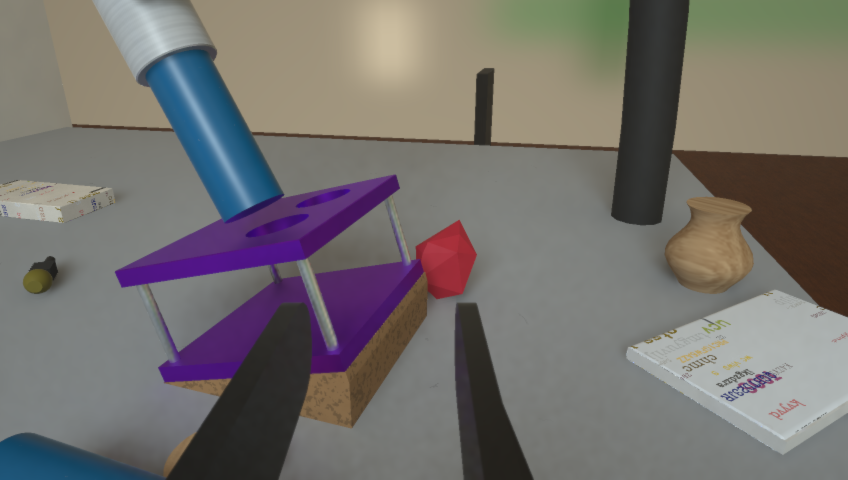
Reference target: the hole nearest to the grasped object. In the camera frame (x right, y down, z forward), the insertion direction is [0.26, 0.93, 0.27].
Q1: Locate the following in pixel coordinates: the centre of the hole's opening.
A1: (277, 225)
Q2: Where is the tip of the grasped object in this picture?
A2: (255, 208)
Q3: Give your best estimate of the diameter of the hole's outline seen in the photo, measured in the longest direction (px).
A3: 67
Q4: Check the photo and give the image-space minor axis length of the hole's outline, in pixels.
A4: 11
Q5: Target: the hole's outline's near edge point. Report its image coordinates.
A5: (280, 230)
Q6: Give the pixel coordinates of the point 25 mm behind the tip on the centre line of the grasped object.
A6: (226, 156)
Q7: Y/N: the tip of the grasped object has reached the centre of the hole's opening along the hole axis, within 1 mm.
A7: no
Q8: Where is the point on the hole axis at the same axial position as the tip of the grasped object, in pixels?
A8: (269, 203)
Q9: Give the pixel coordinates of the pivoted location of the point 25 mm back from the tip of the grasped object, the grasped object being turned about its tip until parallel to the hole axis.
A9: (234, 151)
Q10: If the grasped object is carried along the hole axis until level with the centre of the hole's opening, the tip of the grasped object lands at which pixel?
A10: (263, 230)
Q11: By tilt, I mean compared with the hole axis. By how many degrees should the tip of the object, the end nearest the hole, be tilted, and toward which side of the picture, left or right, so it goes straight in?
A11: 8° to the left
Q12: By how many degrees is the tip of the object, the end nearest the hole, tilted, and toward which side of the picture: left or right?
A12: 8° to the right
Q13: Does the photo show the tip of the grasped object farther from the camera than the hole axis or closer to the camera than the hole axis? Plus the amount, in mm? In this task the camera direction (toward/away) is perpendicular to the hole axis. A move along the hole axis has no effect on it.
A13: Can't tell exactly from this view: somewhere between 5.0 mm closer and 5.0 mm farther. I'd look again from closer, or from another side.
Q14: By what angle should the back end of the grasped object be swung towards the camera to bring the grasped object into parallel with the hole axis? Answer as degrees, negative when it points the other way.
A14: 14
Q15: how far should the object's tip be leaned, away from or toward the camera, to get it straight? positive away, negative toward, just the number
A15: +14°
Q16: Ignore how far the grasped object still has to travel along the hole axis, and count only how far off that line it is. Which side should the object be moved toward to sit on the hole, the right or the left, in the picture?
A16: right
